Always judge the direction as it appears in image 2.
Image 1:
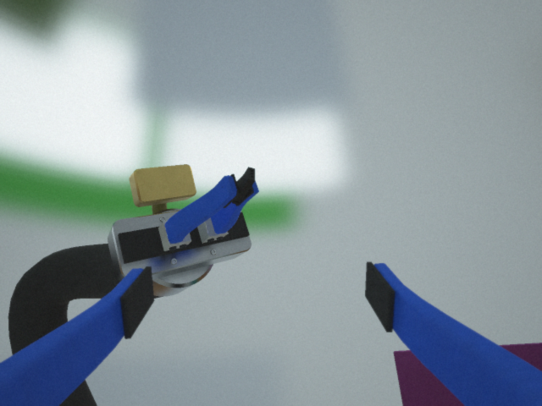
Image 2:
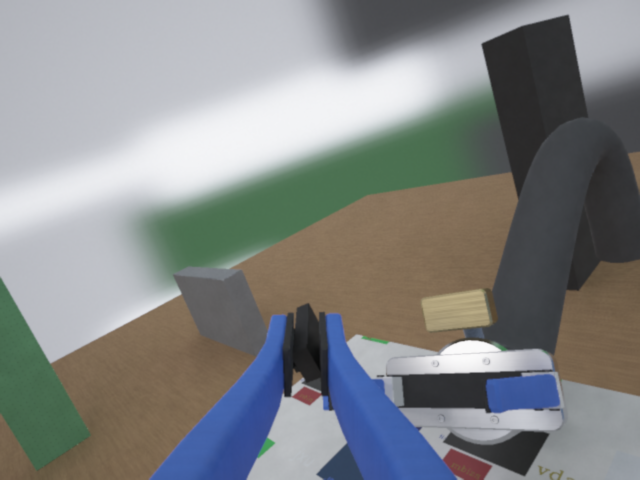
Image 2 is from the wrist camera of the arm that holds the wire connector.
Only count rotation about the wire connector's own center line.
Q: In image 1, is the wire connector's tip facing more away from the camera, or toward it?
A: Toward

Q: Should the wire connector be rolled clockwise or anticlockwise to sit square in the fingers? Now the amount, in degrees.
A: Clockwise, 24 degrees

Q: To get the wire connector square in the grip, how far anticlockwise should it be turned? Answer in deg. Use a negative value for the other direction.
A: -24
